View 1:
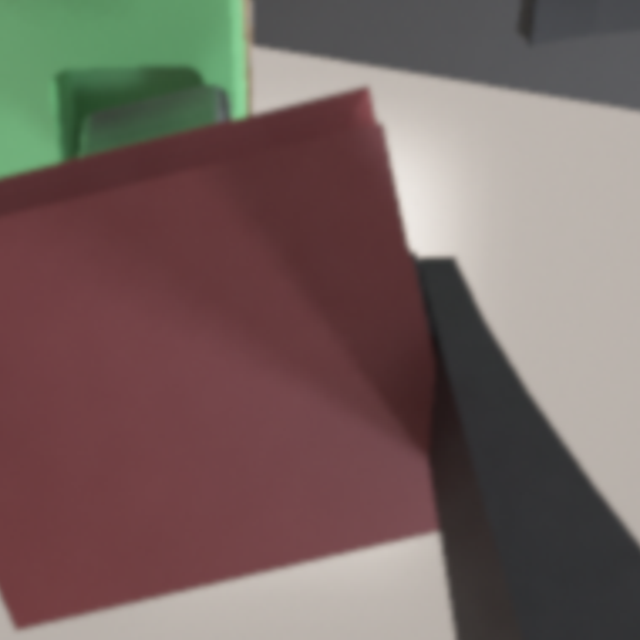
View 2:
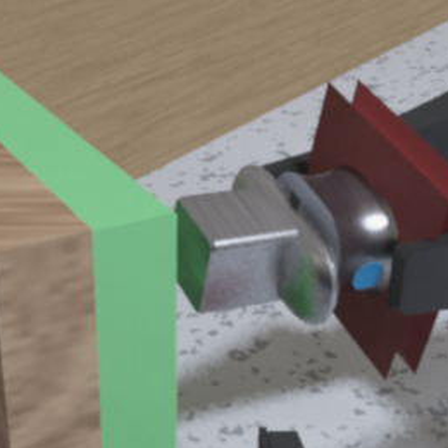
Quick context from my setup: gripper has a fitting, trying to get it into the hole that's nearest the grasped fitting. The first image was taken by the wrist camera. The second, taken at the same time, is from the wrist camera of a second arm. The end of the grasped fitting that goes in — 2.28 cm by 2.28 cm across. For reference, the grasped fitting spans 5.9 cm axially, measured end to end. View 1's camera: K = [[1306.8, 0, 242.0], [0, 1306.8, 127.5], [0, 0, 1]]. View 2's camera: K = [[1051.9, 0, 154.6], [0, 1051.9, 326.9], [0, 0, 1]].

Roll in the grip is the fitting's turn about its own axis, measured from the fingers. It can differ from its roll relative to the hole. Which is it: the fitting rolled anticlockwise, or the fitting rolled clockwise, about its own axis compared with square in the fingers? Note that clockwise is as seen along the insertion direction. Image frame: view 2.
anticlockwise

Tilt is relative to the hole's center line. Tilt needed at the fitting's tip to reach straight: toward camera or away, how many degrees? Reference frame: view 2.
Toward, 2°

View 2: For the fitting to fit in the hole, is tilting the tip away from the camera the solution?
No

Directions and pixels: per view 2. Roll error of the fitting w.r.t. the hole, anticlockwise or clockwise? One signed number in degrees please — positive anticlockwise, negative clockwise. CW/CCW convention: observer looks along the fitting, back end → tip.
11

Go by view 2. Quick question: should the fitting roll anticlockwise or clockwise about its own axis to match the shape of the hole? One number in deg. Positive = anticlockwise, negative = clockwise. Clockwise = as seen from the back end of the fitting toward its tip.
-11

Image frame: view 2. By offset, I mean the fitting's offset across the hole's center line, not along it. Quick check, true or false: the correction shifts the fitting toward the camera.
False

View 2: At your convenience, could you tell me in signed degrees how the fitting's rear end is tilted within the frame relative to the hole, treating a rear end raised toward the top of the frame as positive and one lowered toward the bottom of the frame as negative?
-5°

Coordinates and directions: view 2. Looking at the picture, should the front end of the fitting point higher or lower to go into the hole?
lower

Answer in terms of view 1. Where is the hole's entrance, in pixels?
[131, 134]

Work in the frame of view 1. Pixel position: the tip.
[170, 159]

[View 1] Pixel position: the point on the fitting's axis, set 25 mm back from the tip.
[174, 244]

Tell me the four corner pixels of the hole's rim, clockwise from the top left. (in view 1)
[47, 69], [203, 64], [211, 195], [64, 200]

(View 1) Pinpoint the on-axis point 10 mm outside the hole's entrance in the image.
[127, 167]

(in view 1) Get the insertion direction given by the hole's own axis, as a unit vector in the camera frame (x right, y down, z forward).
[0.00, -0.50, 0.87]

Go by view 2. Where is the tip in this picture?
[187, 255]

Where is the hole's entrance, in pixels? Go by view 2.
[145, 251]

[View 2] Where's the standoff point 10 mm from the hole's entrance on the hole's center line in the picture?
[180, 243]

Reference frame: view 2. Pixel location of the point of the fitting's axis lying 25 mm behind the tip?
[275, 242]

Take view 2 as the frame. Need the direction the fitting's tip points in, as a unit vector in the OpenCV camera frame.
[-0.92, 0.16, -0.36]

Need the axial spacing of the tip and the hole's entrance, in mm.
8.5

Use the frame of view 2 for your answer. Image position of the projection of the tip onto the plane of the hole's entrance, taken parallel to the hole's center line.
[157, 263]

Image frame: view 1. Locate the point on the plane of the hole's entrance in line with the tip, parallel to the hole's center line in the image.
[172, 132]
